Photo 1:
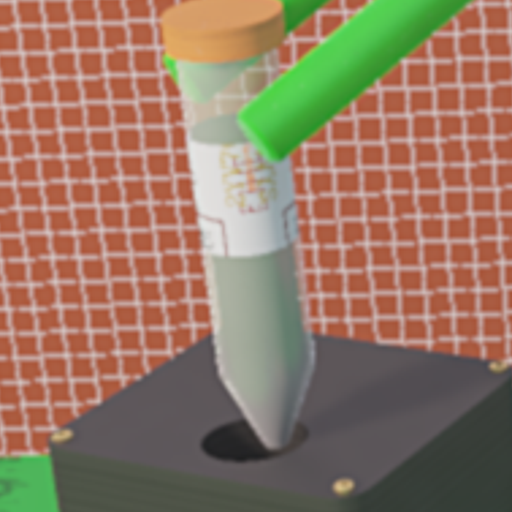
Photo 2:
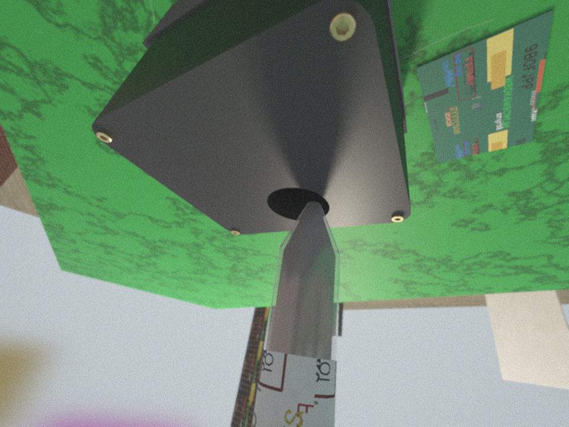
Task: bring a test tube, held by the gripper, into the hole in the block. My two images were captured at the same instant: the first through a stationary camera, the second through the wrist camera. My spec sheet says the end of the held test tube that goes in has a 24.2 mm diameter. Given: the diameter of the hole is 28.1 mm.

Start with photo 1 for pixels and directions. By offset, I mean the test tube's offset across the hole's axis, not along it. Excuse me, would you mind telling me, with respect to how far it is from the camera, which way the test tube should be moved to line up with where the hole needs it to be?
Farther from the camera
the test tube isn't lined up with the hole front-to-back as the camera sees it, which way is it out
forward, toward the camera
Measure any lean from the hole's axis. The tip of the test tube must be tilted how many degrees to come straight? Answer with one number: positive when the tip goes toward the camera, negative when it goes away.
+1.9°
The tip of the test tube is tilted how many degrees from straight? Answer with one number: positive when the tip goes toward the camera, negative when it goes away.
-1.9°
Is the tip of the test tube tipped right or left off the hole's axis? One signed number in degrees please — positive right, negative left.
0.6
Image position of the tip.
(277,443)
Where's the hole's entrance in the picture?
(254,438)
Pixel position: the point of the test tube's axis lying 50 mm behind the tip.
(254,264)
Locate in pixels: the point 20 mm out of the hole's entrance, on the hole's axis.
(246,368)
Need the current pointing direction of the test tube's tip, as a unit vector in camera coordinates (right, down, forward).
[0.06, 0.92, 0.39]
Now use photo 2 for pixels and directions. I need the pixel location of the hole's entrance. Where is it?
(297,206)
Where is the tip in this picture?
(313,205)
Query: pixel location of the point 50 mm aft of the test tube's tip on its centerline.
(301,330)
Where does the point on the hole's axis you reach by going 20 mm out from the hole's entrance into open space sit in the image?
(291,247)
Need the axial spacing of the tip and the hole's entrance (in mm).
0.3 mm
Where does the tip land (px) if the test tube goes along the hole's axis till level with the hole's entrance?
(313,204)
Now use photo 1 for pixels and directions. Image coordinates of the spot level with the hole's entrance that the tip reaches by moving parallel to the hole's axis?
(277,443)
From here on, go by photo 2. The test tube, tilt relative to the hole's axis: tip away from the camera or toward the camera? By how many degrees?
toward, 1.4 deg
